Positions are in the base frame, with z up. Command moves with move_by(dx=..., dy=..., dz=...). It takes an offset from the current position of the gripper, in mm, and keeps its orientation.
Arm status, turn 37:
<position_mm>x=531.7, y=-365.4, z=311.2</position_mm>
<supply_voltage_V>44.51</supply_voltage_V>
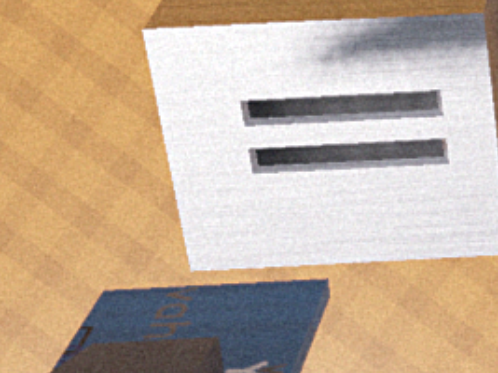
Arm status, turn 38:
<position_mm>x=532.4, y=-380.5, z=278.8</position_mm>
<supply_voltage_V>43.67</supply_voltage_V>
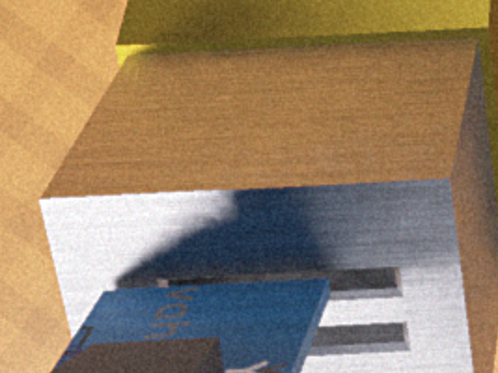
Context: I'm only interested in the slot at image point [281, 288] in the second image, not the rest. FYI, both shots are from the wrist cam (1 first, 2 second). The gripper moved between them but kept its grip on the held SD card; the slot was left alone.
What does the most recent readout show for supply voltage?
43.67 V
